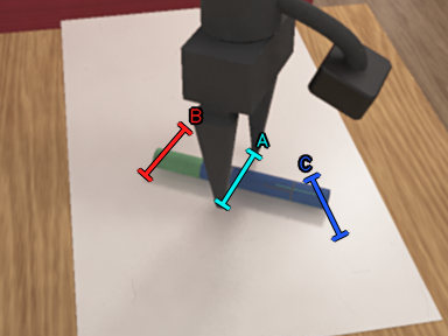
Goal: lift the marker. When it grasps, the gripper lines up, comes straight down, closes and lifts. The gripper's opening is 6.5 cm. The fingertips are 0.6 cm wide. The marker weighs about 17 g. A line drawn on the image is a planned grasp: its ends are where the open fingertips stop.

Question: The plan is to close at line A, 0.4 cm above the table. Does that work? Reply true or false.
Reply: true
